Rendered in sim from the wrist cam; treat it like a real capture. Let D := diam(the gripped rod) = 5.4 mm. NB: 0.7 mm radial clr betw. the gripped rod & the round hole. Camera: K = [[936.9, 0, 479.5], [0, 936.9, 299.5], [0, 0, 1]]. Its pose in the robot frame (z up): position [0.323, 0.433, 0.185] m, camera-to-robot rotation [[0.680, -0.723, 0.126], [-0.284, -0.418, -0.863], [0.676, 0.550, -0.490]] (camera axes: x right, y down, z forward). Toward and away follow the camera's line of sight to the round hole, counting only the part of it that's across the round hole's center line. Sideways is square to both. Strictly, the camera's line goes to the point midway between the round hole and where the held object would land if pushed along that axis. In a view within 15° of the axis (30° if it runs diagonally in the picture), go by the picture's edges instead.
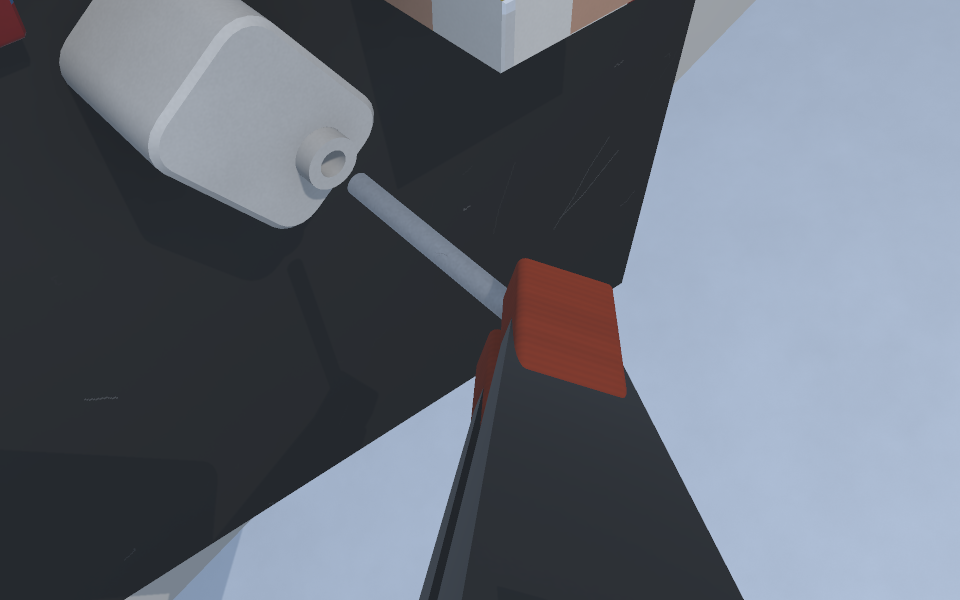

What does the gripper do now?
It's lined up and straight, so guide it straight in.
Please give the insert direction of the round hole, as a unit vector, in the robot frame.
[0.00, 0.00, -1.00]
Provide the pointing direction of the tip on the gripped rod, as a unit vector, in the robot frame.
[0.01, 0.01, -1.00]
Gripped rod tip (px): (357,183)
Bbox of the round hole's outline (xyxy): [320, 150, 345, 177]
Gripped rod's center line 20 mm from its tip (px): (416,231)
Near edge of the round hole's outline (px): (325,157)
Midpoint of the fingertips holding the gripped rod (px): (542,329)
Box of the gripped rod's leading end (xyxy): [347, 172, 367, 194]
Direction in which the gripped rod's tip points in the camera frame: [-0.67, -0.56, 0.48]
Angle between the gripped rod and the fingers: 49°
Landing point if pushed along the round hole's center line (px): (333,164)
